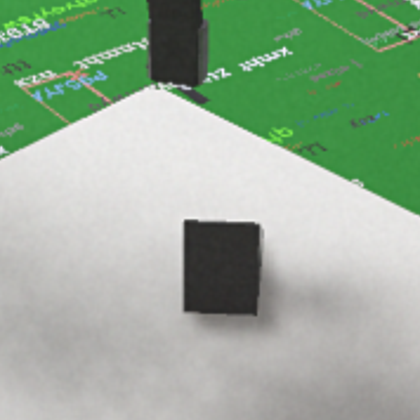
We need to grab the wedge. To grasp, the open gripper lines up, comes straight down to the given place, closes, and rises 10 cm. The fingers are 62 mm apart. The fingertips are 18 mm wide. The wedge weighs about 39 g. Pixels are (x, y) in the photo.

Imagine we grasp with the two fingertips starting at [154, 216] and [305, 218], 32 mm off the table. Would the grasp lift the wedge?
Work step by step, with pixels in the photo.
Way in: clear.
The fingers overlap it by 4 mm from their tips.
Width at the pads: 30 mm
Once gripped, the pads press on it head-on.
Weight: about 39 g
Center of mass: [223, 254], 4 mm horizontally from the middle of where it's gripped
The pads can hold that.
Answer: Yes.
